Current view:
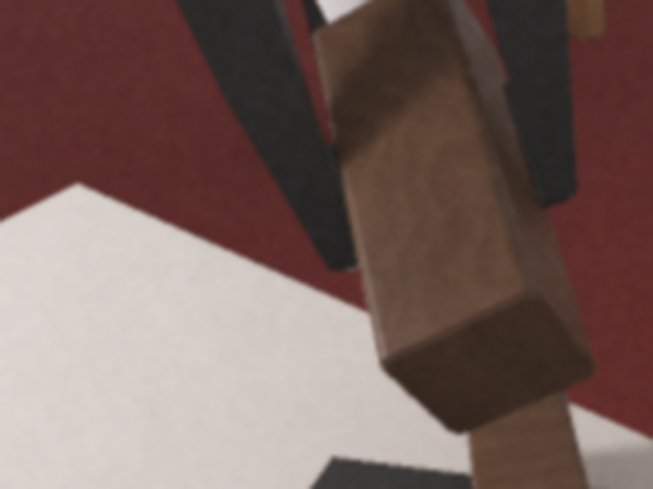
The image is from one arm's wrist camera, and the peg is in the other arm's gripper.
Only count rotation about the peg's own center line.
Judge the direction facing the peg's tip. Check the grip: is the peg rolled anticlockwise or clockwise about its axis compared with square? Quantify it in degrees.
14° anticlockwise

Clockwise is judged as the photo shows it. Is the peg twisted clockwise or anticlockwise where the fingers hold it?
anticlockwise

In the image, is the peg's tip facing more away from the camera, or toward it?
toward

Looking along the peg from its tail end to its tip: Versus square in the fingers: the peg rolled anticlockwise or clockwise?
clockwise
